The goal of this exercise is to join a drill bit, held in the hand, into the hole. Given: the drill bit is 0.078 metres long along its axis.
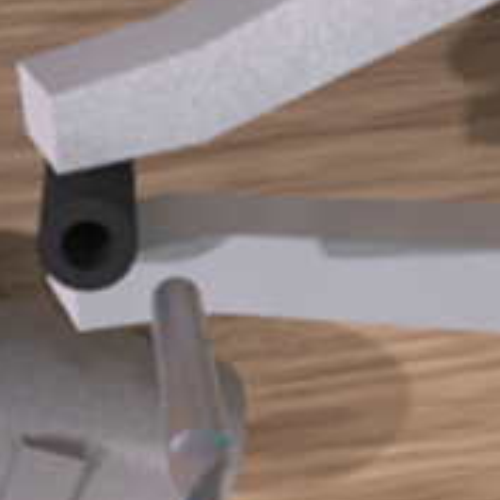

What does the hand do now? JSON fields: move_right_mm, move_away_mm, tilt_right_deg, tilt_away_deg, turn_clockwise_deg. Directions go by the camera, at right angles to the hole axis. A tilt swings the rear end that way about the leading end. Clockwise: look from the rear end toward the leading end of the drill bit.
{"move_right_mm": -9.8, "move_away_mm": -4.2, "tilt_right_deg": -1, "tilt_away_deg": 4, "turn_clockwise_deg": 0}
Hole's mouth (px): [87, 245]
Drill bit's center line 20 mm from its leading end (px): [188, 379]
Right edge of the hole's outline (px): [114, 244]
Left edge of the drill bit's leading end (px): [155, 299]
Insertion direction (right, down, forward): [0.01, -0.59, 0.81]
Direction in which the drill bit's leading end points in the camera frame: [0.00, -0.53, 0.85]
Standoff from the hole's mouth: 5.7 mm
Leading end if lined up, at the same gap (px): [86, 268]
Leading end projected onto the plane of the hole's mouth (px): [173, 275]
